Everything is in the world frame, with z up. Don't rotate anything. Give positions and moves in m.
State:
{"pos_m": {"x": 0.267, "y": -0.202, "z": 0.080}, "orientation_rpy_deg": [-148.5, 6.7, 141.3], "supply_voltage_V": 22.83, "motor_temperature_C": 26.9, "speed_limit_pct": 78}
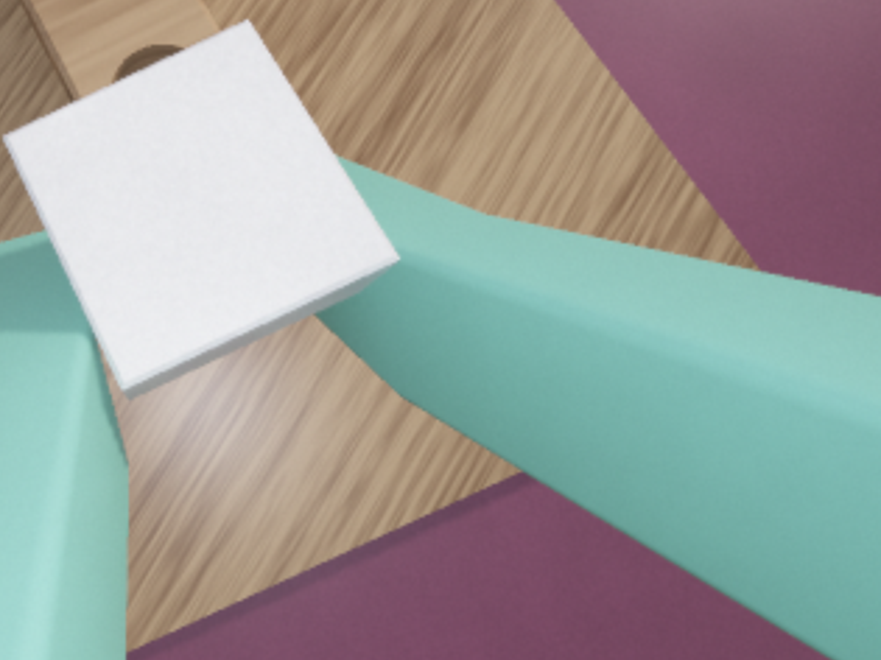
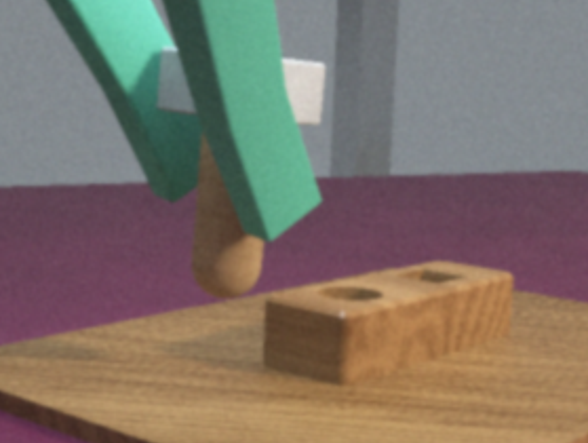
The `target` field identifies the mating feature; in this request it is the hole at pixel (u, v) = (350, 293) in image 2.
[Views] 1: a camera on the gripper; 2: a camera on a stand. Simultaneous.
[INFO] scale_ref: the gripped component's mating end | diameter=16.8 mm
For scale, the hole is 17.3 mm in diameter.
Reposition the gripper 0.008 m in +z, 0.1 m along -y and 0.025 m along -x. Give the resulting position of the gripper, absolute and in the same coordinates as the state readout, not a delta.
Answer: {"x": 0.242, "y": -0.302, "z": 0.088}
